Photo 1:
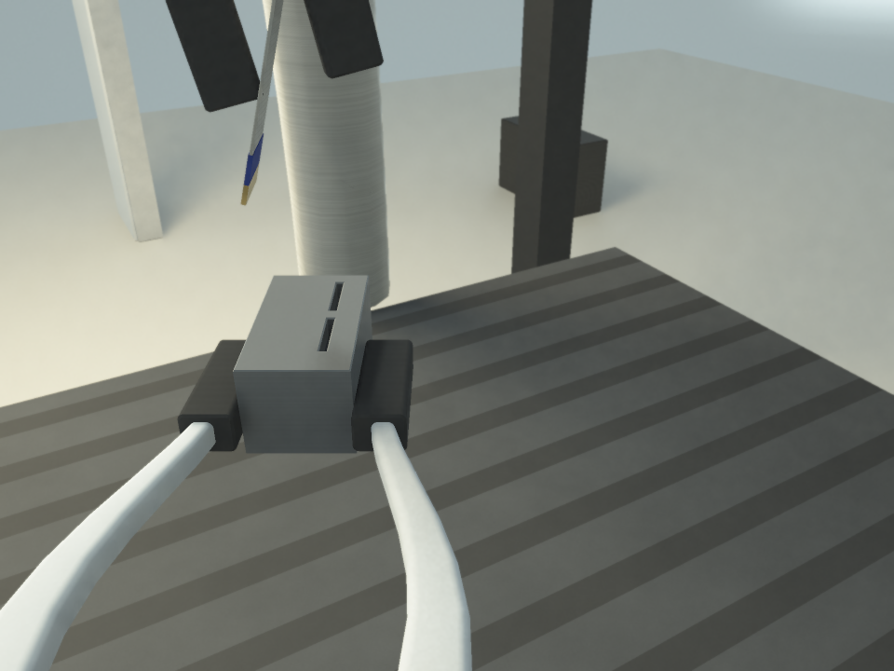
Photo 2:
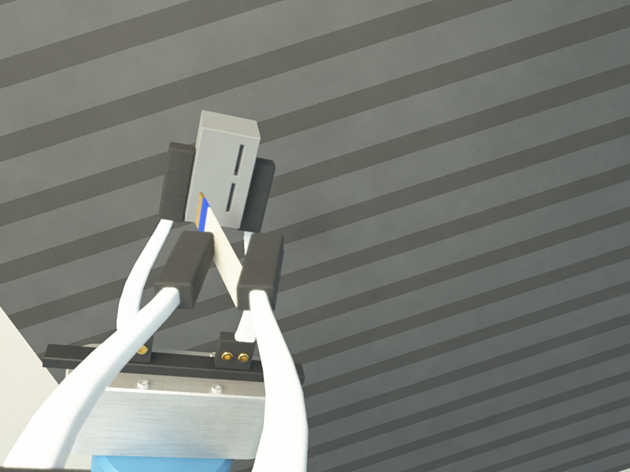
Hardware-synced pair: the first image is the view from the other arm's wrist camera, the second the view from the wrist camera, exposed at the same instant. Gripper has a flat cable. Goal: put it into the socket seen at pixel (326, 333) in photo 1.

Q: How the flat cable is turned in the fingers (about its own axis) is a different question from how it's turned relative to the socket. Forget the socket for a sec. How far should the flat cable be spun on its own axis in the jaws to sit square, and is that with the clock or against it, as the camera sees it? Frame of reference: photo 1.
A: 14 degrees against the clock
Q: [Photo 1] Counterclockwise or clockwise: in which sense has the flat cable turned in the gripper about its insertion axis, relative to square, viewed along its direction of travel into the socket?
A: Clockwise
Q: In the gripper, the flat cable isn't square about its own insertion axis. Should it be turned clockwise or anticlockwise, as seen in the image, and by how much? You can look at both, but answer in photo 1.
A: anticlockwise, 14°
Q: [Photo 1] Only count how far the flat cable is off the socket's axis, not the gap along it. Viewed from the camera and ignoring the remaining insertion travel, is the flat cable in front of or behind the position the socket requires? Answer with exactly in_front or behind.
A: behind
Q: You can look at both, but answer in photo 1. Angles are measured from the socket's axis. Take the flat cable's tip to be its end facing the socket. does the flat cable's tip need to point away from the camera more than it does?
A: no
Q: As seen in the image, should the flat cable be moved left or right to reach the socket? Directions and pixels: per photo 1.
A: Right
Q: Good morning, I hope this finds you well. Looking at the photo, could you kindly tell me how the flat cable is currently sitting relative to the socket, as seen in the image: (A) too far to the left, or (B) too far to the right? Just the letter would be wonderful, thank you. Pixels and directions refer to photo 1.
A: A
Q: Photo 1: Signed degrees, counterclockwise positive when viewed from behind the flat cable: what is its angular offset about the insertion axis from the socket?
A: +3
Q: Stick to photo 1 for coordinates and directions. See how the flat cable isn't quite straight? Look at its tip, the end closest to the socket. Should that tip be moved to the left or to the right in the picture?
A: Right
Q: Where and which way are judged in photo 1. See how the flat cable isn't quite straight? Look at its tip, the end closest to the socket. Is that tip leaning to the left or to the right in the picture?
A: Left
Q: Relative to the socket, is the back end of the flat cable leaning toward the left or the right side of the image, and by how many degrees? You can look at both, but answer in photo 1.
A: Toward the right side, 15 degrees
